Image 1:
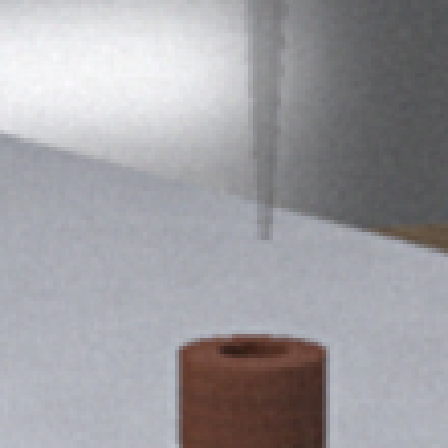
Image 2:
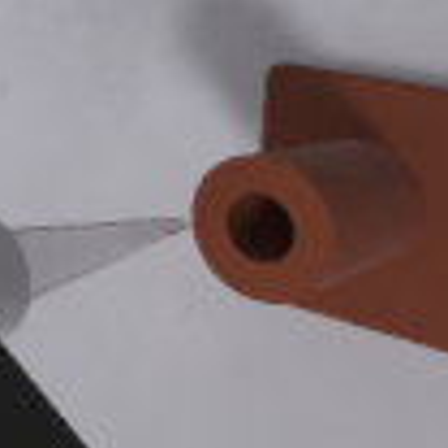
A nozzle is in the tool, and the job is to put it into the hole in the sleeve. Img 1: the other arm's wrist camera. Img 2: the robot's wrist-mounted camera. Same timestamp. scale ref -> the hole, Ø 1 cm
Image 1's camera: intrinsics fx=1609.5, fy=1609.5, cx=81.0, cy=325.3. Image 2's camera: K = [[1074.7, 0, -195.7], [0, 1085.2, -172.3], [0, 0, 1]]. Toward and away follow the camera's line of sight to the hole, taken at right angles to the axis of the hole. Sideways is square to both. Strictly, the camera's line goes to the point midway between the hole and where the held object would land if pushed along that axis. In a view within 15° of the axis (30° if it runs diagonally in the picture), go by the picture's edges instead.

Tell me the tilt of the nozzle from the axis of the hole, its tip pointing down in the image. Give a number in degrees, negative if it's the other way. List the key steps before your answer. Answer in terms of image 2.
Tip at (182, 223)
30 mm back along its center line: (84, 248)
If it were straight, that would be at (84, 246)
The difference has a component of 1.3 px down in the image
At about 9.02 px/mm, that's 1.3 / 9.02 = 0.1 mm
Its back end leans asin(0.1 / 30) = 0° that way
=> 0
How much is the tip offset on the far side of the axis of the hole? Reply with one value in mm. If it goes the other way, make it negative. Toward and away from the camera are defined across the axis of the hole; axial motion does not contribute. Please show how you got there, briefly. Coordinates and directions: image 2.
Image 2: tip at (182, 223), hole at (259, 227)
Image 1: tip at (264, 236), hole at (252, 350)
Let g be the gap along the axis, d the offset away from image 2's camera, and s the offset downward in image 2
s ≈ -3.2 mm
In image 2 it looks 9.6 mm out along the axis: 0.35 g + 0.94 d + 0.02 s = 9.6
In image 1 it looks 16.0 mm out along the axis: 0.97 g + 0.21 d - 0.07 s = 16.0
Solving: g = 15.3 mm, d = 4.6 mm
=> +4.6
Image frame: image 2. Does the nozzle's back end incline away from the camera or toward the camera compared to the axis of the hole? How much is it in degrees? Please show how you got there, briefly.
Tip at (182, 223)
30 mm back along its center line: (84, 248)
If it were straight, that would be at (84, 246)
The difference has a component of 0.9 px away from the camera
At about 7.27 px/mm, that's 0.9 / 7.27 = 0.1 mm
Its back end leans asin(0.1 / 30) = 0° that way
=> 0°
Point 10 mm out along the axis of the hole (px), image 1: (253, 279)
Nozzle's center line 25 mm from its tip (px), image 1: (265, 56)
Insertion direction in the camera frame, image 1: [0.02, 0.98, 0.21]
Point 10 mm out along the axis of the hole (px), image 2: (235, 234)
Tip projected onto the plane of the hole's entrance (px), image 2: (222, 213)
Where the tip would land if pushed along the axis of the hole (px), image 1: (263, 341)
